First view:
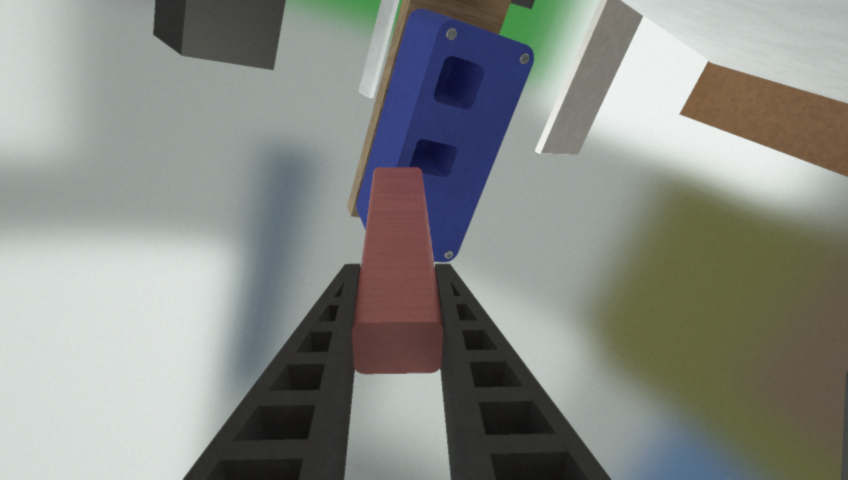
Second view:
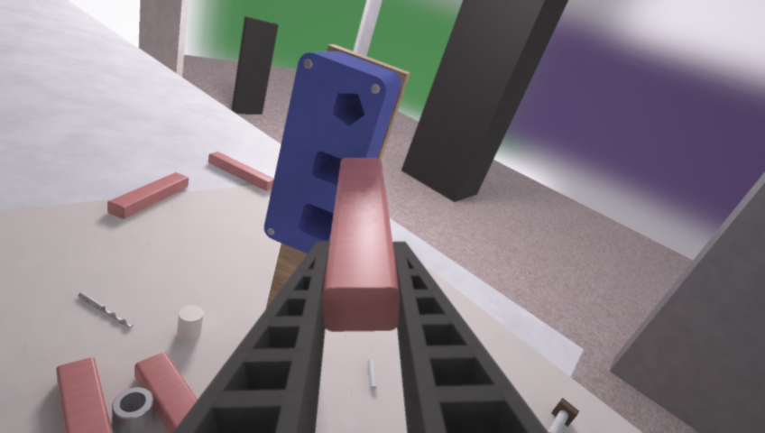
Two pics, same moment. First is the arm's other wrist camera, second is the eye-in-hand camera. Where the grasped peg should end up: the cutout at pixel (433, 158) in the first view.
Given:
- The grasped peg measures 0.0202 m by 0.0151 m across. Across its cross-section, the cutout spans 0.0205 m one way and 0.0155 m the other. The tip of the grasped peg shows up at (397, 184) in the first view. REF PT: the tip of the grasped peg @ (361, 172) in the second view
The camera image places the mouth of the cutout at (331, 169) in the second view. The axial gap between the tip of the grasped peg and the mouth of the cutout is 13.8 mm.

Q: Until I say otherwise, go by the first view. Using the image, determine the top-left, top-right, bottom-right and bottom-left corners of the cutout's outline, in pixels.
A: (418, 137), (459, 147), (448, 178), (407, 170)
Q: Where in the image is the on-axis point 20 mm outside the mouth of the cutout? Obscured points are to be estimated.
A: (449, 176)
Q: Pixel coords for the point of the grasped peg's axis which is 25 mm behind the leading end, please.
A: (397, 209)
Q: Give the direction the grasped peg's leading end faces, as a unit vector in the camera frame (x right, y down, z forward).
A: [-0.05, -0.46, 0.89]
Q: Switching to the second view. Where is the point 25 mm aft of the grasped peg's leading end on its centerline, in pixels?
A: (361, 193)
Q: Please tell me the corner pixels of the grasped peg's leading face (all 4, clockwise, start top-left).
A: (340, 157), (382, 158), (381, 186), (341, 186)
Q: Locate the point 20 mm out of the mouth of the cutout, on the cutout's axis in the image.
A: (318, 180)
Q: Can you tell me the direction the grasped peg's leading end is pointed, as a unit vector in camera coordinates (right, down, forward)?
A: [-0.05, -0.46, 0.89]
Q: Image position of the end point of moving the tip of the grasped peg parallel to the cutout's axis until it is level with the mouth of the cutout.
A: (368, 165)
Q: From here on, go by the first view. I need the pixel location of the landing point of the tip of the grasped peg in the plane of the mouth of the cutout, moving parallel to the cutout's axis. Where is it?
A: (389, 171)
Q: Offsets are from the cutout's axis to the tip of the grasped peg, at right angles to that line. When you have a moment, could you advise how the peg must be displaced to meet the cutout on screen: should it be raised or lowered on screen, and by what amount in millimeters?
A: Raised, 3.6 mm
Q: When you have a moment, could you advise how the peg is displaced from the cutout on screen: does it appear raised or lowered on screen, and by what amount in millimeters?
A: Lowered, 3.6 mm
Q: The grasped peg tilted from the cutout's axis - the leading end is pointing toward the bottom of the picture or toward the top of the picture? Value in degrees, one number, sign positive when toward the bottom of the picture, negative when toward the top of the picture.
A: 4
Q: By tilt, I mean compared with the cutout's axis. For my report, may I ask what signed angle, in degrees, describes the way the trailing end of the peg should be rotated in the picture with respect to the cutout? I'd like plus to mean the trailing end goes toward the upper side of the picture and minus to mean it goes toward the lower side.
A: -4°
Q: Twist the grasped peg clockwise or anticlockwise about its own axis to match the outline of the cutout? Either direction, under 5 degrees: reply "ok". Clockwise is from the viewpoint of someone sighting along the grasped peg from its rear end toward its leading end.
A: Clockwise
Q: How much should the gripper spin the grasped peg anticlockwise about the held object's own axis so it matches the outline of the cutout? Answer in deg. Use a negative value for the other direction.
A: -16
